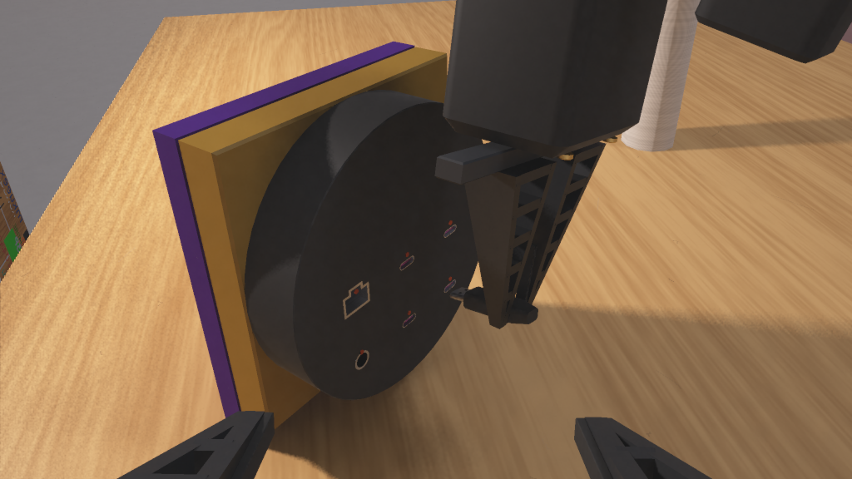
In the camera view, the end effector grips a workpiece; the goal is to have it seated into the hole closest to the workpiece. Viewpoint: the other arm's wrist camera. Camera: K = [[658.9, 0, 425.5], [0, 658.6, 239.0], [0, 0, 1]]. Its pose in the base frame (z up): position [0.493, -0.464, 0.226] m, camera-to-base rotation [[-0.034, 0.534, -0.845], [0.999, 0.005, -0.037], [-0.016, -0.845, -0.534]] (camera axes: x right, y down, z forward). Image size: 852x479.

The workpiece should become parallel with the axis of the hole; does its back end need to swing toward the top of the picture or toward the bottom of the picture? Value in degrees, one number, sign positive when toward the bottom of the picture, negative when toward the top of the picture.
+4.8

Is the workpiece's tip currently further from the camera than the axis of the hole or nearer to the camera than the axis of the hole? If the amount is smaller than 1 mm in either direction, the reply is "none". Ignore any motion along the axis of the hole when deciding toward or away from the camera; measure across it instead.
Nearer

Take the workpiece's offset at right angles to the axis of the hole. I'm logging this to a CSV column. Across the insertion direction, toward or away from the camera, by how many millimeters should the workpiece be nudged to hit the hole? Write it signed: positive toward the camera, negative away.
-2.7

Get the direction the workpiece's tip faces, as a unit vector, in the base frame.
[-0.60, -0.79, -0.15]

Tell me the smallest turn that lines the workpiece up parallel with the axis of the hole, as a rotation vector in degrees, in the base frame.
[-7, 5, 2]

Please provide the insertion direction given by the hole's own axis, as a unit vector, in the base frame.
[-0.57, -0.82, 0.00]

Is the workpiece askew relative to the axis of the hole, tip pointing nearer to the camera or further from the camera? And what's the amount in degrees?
7.4° further

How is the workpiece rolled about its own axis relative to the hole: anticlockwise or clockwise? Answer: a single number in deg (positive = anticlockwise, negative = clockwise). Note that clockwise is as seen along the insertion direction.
-11.9

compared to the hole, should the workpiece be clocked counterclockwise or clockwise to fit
counterclockwise

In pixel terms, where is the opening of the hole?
(407, 263)

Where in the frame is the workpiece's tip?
(456, 292)

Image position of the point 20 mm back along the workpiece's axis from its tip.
(500, 306)

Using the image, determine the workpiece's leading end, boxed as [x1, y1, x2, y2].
[449, 287, 462, 297]

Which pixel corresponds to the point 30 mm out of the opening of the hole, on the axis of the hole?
(469, 289)

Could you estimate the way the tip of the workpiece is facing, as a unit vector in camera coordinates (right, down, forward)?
[-0.76, -0.20, 0.61]

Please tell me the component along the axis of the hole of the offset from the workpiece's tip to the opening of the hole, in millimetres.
26.6

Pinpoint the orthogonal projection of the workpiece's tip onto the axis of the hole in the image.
(462, 286)

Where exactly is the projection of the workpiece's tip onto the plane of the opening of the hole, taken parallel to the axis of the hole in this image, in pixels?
(400, 268)

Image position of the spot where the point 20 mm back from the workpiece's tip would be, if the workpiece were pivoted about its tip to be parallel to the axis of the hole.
(502, 311)
